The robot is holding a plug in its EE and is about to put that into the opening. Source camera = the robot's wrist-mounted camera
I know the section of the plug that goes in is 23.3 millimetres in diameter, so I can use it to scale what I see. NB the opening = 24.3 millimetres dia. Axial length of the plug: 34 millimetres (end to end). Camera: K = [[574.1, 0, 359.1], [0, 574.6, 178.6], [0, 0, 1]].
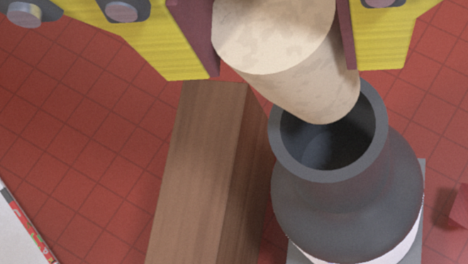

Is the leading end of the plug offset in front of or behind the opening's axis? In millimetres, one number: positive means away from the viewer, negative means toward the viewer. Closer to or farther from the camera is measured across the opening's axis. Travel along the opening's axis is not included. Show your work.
Lower end at [323, 88], opening at [327, 124]
Gap along the axis ≈ 8.7 mm
Pushed straight in, it lands at [327, 103]
Its miss has a component of 20.1 px away from the viewer
Scale that way ≈ 3.67 px/mm
Offset = 20.1 / 3.67 = 5.5 mm
=> 5.5

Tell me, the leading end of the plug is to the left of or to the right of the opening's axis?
right

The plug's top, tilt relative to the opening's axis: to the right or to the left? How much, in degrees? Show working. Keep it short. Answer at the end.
Lower end at [323, 88]
30 mm back along its center line: [278, 24]
If it were straight, that would be at [304, 21]
The difference has a component of 25.8 px to the left
At about 5.27 px/mm, that's 25.8 / 5.27 = 4.9 mm
Its top leans asin(4.9 / 30) = 9° that way, so its lower end points to the right
=> 9° left

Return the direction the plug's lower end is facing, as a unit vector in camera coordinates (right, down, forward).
[0.23, 0.26, 0.94]
